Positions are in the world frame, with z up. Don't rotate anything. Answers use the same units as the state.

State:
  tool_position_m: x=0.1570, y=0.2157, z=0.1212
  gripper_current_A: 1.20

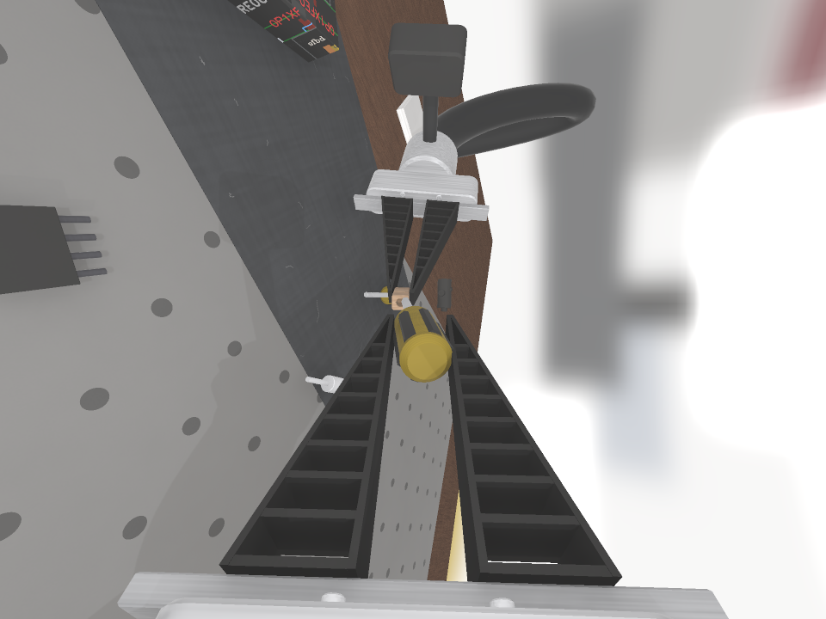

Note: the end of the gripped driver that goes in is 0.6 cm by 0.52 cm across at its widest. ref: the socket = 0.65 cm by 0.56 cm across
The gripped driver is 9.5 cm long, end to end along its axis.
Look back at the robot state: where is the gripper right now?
x=0.1570, y=0.2157, z=0.1212
